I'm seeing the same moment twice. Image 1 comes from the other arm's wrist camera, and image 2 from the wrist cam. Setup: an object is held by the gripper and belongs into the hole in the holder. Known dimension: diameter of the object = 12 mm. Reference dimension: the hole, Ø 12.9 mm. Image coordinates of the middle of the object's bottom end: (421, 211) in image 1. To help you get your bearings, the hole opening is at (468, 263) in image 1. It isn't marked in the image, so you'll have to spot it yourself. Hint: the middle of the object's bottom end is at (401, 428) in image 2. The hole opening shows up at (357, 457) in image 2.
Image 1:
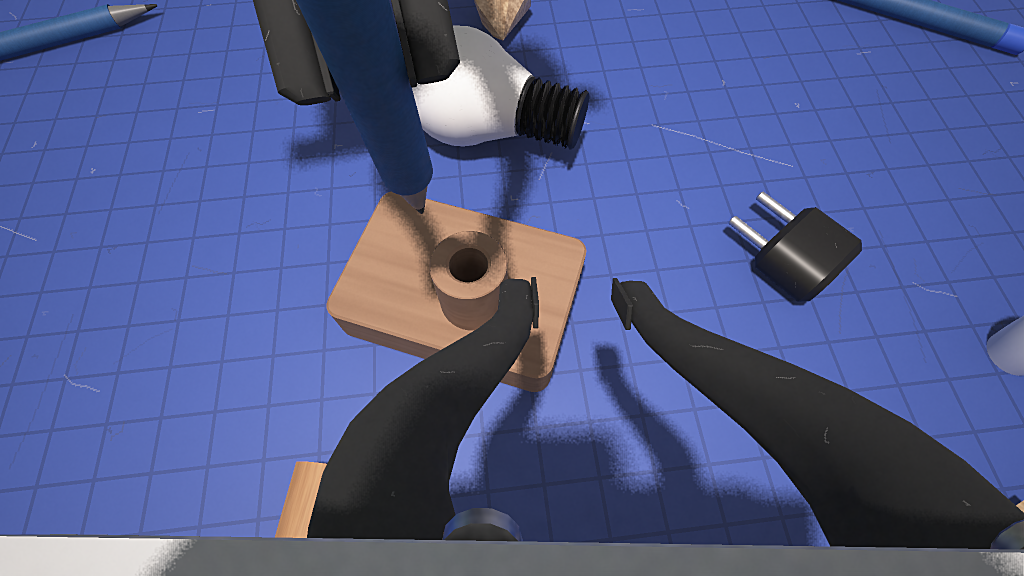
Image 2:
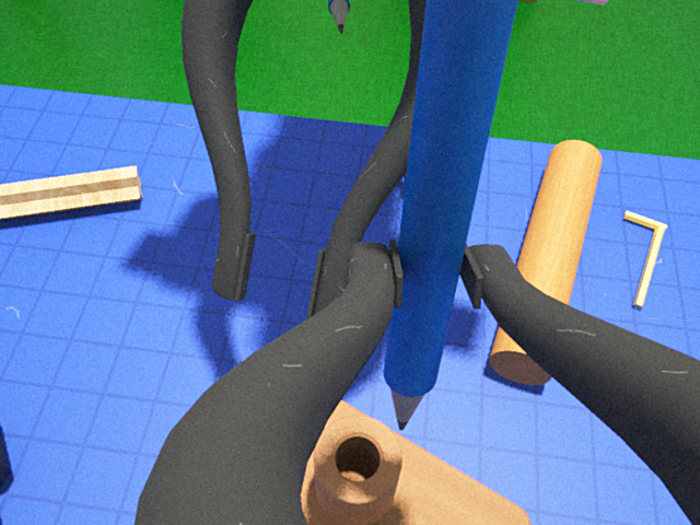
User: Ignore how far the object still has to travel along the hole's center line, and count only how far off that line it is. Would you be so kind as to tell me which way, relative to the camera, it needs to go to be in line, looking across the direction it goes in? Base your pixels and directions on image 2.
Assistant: Away from the camera
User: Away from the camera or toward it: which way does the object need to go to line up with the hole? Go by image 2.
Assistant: away
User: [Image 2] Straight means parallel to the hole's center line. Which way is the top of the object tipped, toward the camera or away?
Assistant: away
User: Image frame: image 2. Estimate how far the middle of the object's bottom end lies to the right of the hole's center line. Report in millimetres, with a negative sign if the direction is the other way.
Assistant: 10
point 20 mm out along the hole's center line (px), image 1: (462, 229)
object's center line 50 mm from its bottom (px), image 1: (379, 97)
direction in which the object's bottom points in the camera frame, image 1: [-0.02, 0.25, 0.97]
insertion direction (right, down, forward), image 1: [0.01, 0.43, 0.90]
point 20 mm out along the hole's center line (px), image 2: (359, 432)
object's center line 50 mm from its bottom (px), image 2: (424, 290)
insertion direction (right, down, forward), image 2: [-0.01, 0.56, 0.83]
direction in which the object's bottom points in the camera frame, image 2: [-0.03, 0.71, 0.71]
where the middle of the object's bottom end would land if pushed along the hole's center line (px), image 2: (393, 465)
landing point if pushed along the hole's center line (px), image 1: (436, 264)
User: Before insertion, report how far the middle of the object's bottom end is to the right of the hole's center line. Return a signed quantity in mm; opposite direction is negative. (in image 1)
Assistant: -10
